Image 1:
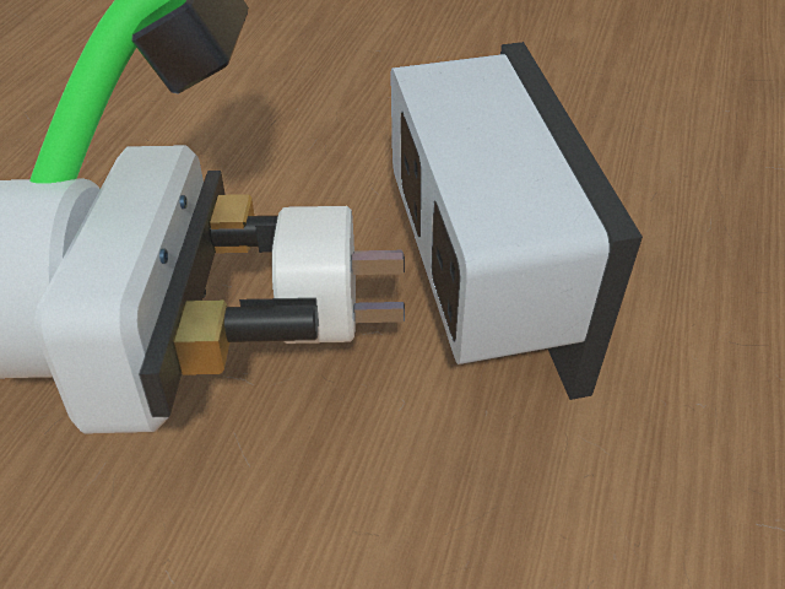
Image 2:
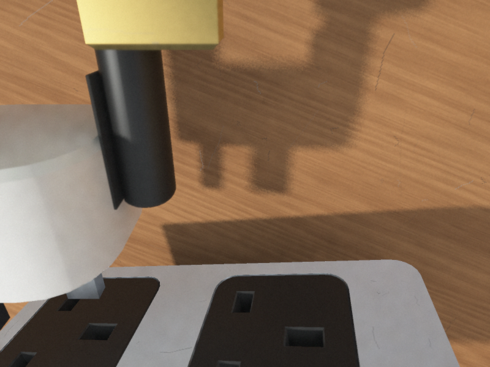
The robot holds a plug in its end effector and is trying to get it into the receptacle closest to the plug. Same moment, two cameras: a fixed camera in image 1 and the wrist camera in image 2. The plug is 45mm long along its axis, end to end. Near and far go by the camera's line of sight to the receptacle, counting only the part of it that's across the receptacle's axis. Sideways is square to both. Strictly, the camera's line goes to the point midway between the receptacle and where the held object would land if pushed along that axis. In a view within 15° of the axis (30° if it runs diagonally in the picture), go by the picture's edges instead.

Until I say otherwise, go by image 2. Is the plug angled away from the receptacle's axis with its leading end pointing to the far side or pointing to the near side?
far side
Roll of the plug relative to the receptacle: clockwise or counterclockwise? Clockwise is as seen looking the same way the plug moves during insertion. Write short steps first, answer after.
Across its leading end, its midline runs from x=14, y=294 to x=102, y=294
Matched to the receptacle, that would run from x=20, y=288 to x=99, y=300
So it's rolled about 10° counterclockwise
Answer: counterclockwise
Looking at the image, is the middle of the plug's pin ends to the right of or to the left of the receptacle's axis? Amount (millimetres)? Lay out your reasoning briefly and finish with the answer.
Leading end at x=58, y=294, receptacle at x=74, y=330
Gap along the axis ≈ 14.8 mm
Pushed straight in, it lands at x=80, y=333
Its miss has a component of 4.0 px right
Scale that way ≈ 4.27 px/mm
Offset = 4.0 / 4.27 = 0.9 mm
Answer: 0.9 mm right
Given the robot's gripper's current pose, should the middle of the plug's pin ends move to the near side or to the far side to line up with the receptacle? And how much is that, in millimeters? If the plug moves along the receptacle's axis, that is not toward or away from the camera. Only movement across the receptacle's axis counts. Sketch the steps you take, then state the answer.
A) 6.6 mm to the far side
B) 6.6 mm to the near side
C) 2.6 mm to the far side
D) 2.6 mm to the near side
Image 2: leading end at x=58, y=294, receptacle at x=74, y=330
Image 1: leading end at x=403, y=272, receptacle at x=444, y=272
Let g be the gap along the axis, d the offset away from image 2's camera, and s the offset to the right in image 2
s ≈ 0.9 mm
In image 2 it looks 10.3 mm out along the axis: 0.8 g + 0.6 d = 10.3
In image 1 it looks -2.5 mm across the axis (down is positive): 1.0 d + 0.08 s = -2.5
Solving: g = 14.8 mm, d = -2.6 mm
Answer: C
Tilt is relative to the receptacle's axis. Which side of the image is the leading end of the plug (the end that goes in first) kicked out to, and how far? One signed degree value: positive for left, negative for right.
6°
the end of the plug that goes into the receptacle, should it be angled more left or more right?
right
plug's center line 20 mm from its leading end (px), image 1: x=349, y=273
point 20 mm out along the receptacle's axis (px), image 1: x=391, y=281
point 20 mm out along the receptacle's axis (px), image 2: x=44, y=276
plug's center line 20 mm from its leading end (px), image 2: x=36, y=231
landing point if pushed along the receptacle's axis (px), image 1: x=442, y=265
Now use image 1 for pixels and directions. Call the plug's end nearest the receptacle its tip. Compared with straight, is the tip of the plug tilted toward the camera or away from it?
The tip is tilted 7° toward the camera.
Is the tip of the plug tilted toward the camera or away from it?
toward
